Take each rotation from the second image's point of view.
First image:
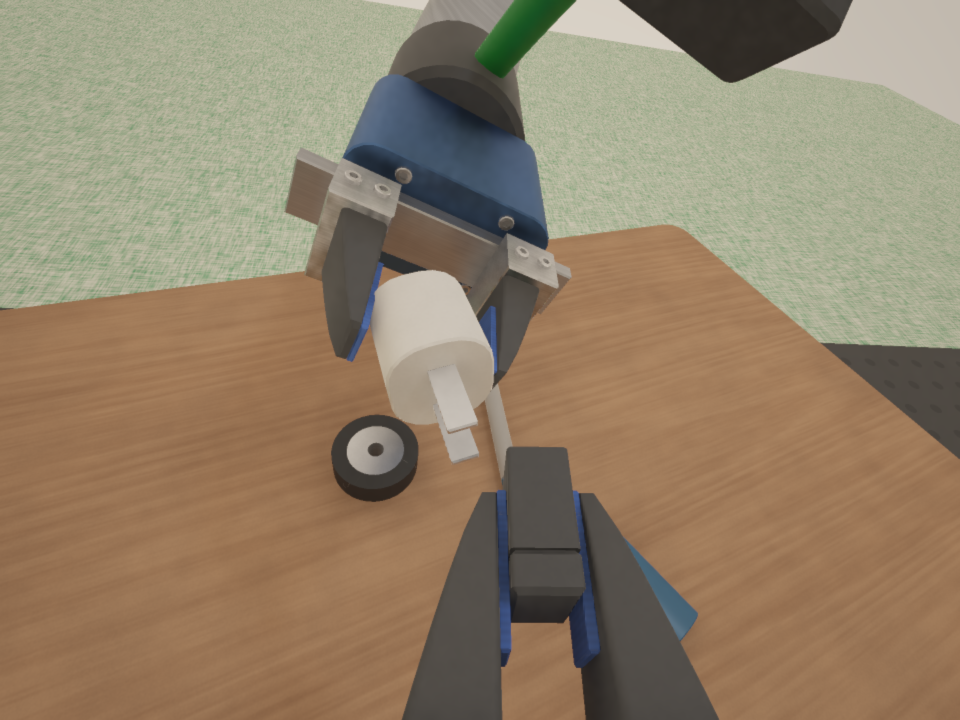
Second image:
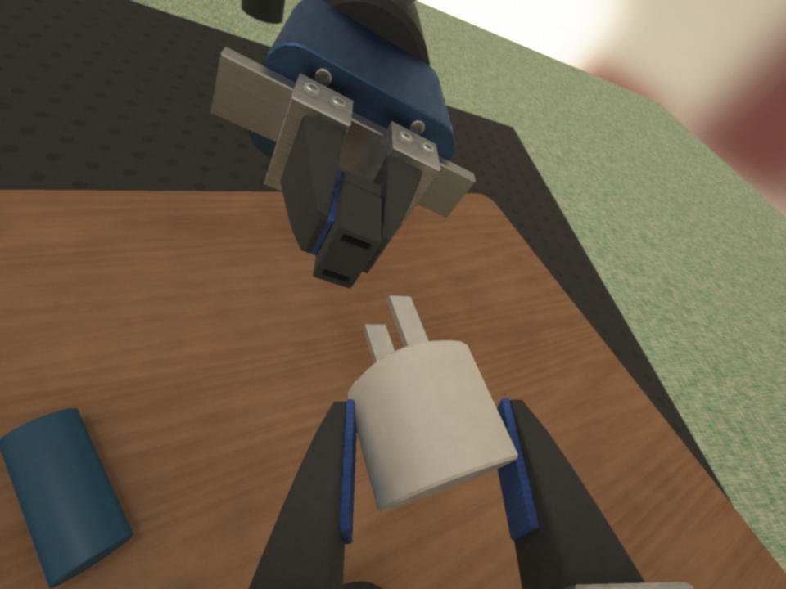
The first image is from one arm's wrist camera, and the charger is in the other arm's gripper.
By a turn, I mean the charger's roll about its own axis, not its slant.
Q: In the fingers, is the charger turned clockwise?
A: Yes

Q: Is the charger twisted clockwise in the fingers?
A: Yes
